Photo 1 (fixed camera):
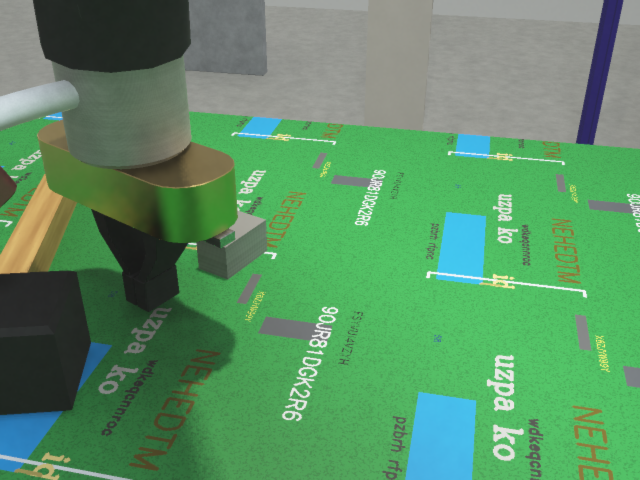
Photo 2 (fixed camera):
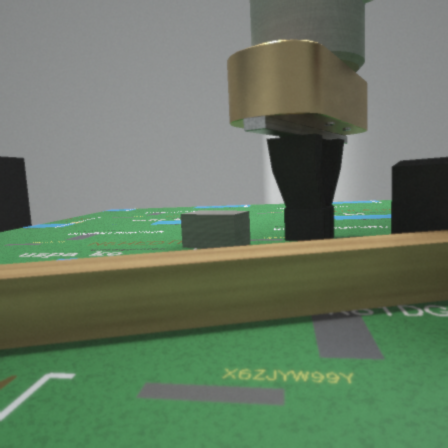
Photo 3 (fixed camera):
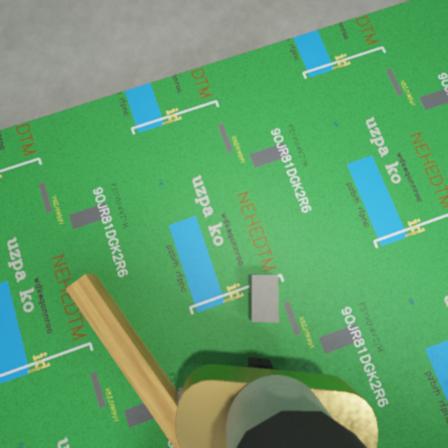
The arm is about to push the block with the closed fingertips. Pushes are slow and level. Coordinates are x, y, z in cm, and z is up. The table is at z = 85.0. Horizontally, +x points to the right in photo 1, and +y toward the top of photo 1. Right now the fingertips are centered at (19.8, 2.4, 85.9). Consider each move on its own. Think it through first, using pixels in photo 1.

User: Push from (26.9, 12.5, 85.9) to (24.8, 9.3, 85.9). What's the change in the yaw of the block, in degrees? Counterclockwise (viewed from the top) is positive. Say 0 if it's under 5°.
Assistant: Center of mass: (232, 243)
Path: (279, 216) to (246, 238)
The line of the push goes through the center of mass.
That leaves almost no lever to turn it.
Answer: 0

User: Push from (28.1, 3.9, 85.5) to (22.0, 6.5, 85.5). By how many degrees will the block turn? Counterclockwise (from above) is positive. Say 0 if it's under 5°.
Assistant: Center of mass: (232, 243)
Path: (292, 288) to (199, 265)
Looking along the push, its line passes 2.2 cm left of the center of mass.
Pushing on the left turns it clockwise.
Answer: -57
